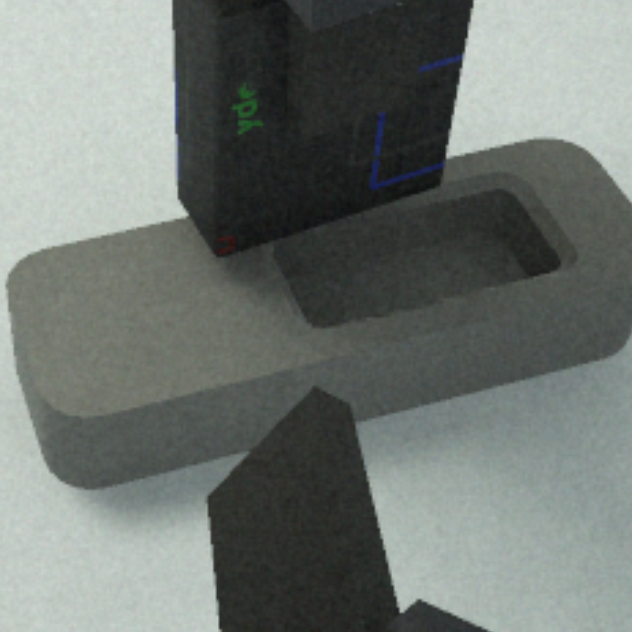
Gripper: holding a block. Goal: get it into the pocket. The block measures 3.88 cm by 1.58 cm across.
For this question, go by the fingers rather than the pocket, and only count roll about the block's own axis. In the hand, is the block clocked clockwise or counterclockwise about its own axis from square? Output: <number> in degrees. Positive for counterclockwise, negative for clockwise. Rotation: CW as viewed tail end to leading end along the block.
0
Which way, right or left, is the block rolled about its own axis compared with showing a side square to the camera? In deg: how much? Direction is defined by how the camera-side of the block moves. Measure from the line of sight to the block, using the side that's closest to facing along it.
30° right
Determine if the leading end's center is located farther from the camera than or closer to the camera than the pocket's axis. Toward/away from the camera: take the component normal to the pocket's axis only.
farther
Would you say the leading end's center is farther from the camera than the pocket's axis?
yes
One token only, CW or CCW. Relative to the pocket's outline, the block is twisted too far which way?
CCW
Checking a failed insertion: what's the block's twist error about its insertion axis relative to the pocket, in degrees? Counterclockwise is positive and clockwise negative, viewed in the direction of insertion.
5°
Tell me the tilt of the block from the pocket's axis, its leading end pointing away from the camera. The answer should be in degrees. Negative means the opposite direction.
-1
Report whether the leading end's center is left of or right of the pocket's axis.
left
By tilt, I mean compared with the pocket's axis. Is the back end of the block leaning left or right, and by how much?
Left, 2°
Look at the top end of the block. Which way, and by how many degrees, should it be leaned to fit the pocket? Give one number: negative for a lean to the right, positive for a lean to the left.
-2°
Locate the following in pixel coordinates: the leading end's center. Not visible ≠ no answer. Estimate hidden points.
(308, 193)
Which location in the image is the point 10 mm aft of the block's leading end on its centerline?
(312, 144)
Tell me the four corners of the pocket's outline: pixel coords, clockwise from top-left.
(267, 233), (511, 177), (570, 259), (313, 322)
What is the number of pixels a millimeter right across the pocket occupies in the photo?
6.6
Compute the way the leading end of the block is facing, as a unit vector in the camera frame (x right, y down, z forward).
[0.06, 0.67, 0.74]
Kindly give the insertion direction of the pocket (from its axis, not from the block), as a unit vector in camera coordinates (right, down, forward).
[0.02, 0.65, 0.76]
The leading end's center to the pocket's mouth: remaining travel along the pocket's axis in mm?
3.2 mm
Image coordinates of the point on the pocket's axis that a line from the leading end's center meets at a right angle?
(420, 232)
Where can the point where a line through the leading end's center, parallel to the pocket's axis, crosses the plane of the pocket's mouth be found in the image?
(306, 207)
